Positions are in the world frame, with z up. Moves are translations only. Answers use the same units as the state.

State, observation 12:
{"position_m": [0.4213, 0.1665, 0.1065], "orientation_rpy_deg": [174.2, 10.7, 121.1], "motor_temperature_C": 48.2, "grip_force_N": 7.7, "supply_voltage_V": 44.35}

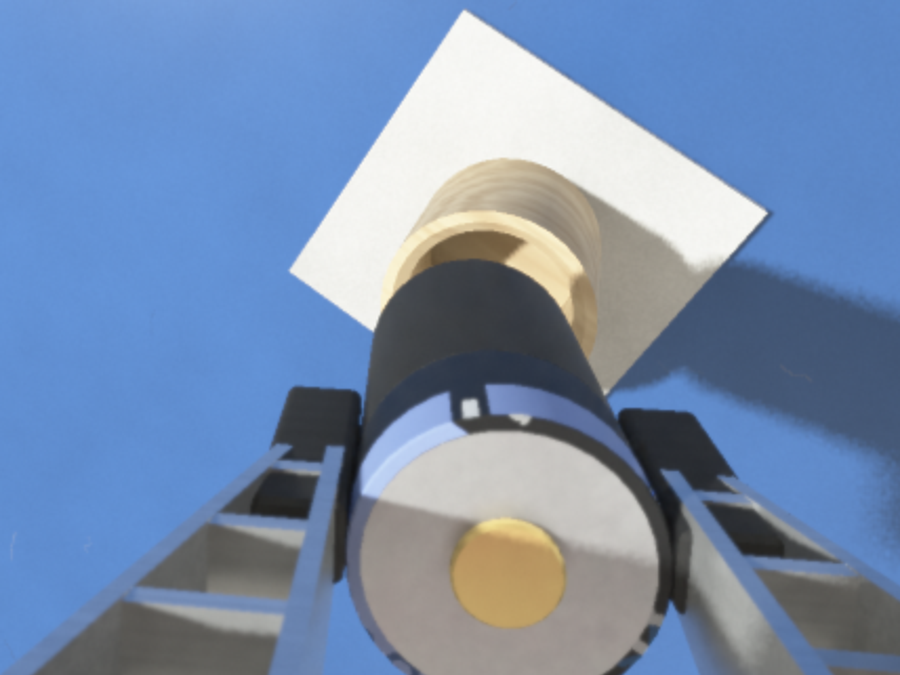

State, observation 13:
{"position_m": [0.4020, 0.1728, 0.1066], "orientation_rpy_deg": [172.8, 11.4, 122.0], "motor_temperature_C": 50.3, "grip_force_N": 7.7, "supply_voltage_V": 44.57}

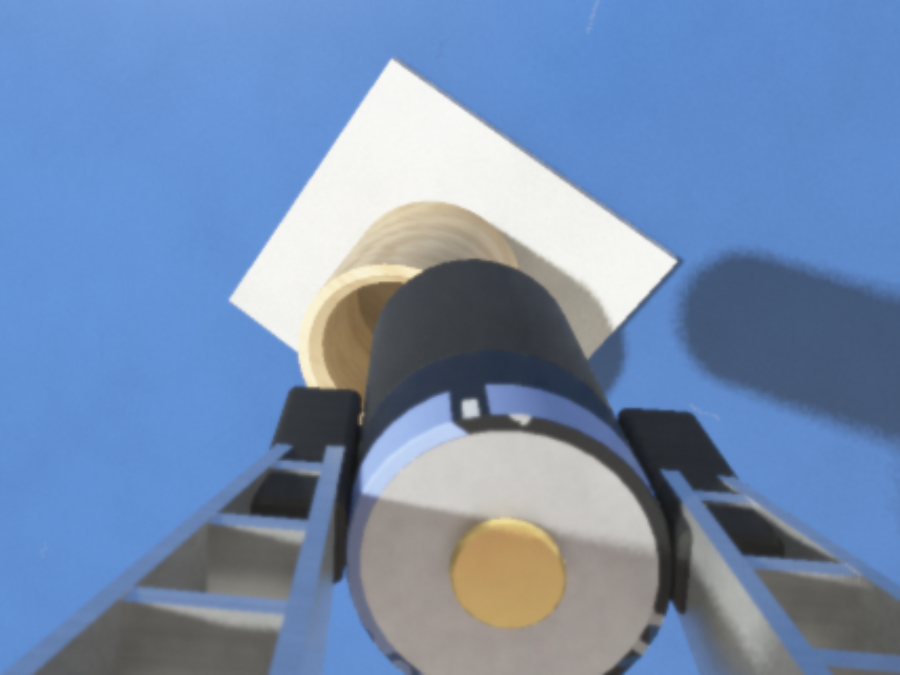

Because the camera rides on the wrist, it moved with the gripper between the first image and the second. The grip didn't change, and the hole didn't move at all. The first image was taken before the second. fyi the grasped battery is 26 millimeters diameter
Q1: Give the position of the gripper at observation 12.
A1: [0.4213, 0.1665, 0.1065]
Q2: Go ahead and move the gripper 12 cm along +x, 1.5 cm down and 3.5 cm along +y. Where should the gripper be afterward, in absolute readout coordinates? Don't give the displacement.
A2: [0.5220, 0.2078, 0.0916]
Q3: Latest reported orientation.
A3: [172.8, 11.4, 122.0]
